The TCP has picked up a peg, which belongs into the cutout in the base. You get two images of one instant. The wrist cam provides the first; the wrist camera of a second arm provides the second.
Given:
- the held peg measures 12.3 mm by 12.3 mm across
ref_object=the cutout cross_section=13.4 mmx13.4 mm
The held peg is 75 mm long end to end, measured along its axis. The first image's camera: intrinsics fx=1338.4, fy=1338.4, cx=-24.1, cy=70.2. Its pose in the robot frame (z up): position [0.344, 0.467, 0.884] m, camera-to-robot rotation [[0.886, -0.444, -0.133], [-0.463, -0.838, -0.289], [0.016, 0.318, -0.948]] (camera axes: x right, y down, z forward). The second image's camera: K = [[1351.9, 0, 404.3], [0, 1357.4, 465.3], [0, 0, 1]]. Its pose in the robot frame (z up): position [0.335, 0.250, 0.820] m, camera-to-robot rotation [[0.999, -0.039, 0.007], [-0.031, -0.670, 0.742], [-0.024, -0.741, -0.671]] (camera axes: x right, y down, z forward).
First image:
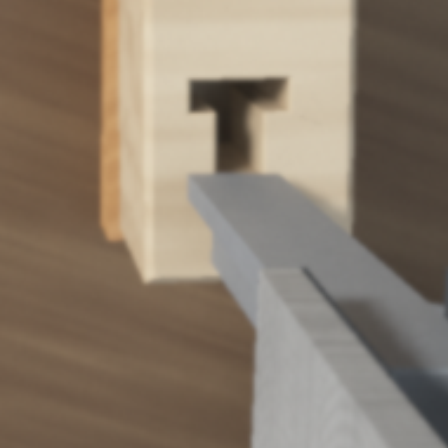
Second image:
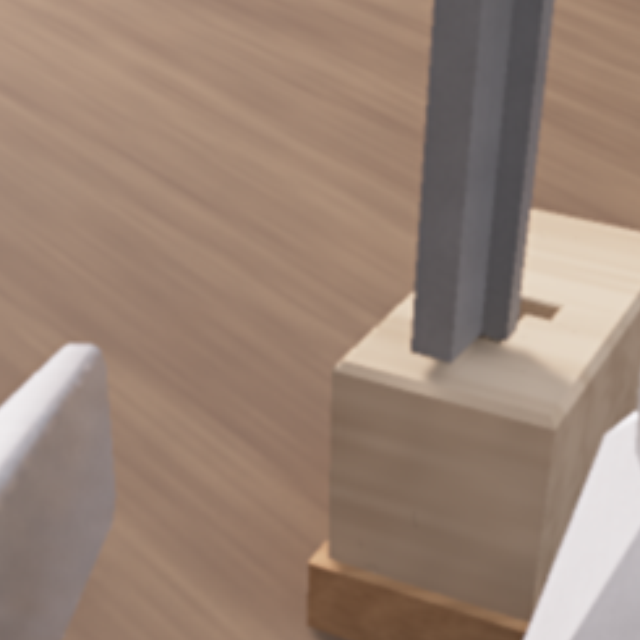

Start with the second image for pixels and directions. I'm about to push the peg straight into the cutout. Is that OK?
No. Move the peg 5.3 mm to the right and 10.8 mm away from the viewer. Then slide it straight in.
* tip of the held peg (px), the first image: (231, 217)
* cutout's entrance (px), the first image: (239, 128)
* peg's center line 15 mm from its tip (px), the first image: (256, 247)
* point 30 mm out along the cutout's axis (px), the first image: (294, 180)
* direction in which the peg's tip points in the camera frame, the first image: [-0.01, -0.13, 0.99]
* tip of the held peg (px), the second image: (451, 340)
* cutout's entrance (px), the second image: (495, 314)
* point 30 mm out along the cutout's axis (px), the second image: (517, 83)
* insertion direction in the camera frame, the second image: [-0.05, 0.84, 0.55]
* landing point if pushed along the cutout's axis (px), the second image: (450, 350)
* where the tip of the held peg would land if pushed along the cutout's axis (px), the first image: (229, 215)
